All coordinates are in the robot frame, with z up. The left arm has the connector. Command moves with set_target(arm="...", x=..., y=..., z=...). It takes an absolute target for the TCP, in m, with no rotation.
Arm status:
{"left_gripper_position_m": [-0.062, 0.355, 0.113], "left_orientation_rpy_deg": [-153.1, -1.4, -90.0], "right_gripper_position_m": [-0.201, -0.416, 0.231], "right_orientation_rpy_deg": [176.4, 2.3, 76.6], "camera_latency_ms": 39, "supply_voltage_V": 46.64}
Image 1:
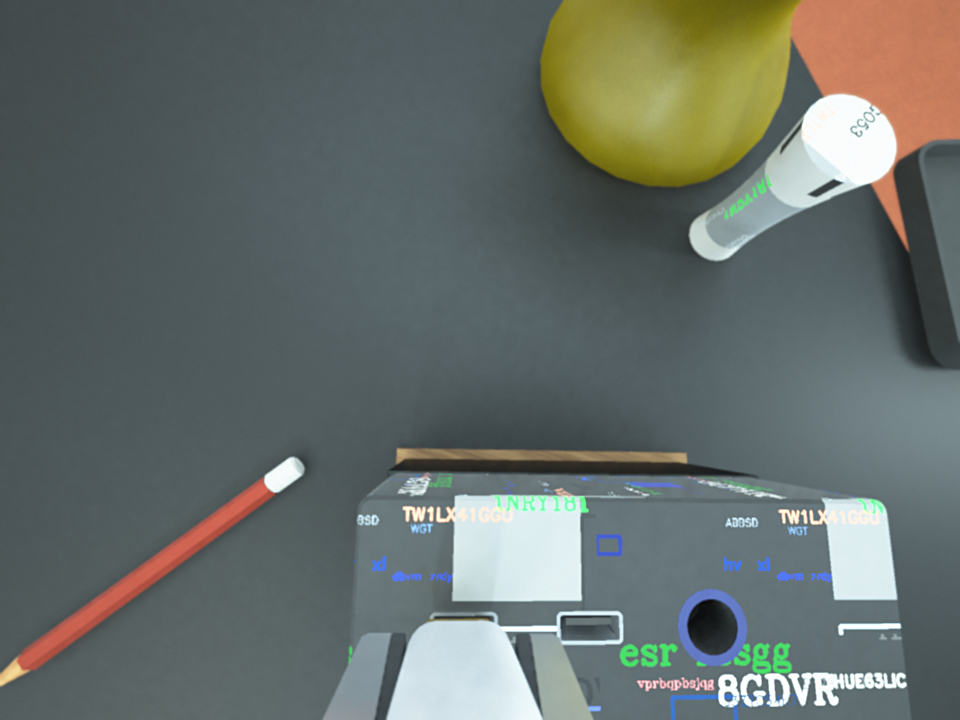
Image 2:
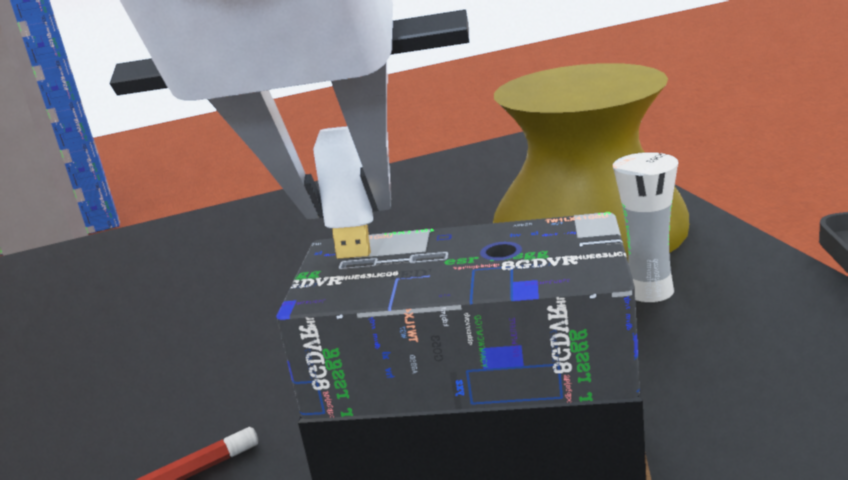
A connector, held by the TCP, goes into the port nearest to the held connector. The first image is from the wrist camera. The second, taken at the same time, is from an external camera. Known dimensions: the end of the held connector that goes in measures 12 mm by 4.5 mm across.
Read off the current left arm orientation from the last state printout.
[-153.1, -1.4, -90.0]
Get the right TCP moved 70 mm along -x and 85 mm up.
set_target(arm="right", x=-0.271, y=-0.416, z=0.316)
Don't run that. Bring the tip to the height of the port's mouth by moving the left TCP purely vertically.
set_target(arm="left", x=-0.062, y=0.355, z=0.110)
